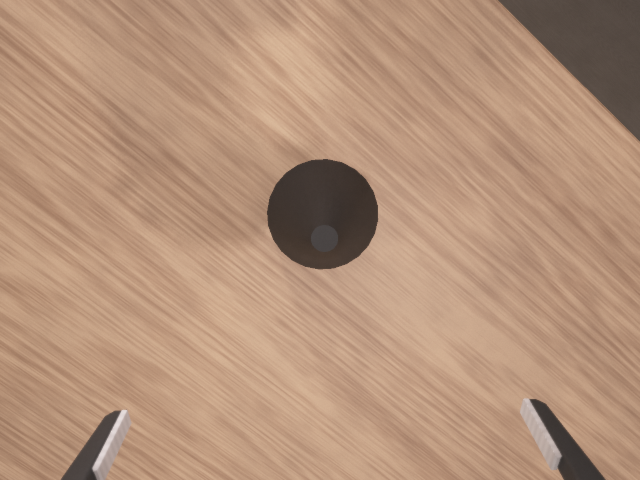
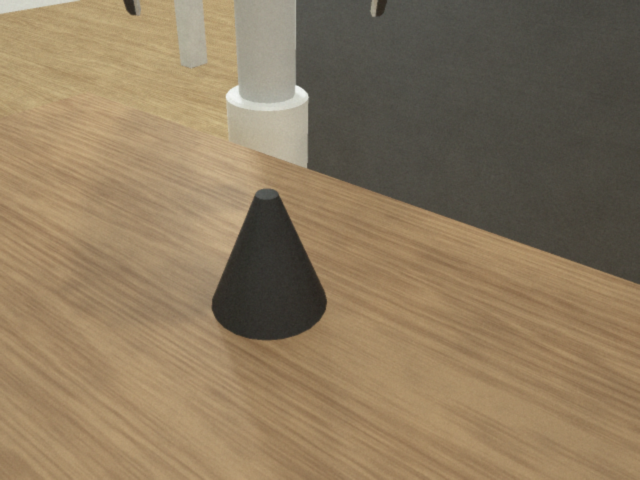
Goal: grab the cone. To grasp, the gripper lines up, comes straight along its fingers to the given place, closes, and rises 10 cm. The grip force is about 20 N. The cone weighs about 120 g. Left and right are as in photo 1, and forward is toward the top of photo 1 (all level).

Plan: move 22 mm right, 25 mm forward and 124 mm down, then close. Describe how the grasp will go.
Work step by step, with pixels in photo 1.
Open fingertips: [269, 230] and [455, 224]
Their height above the table: 54 mm
Way in: clear.
The fingers overlap it by 24 mm from their tips.
Width at the pads: 30 mm
Once gripped, the pads press on it about 20° from head-on.
Weight: about 120 g
Center of mass: [323, 221]
The pads can hold that.
Answer: It's held firmly, and lifts cleanly.

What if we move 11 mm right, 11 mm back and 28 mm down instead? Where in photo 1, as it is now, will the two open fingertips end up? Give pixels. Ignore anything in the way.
[204, 393] and [509, 384]
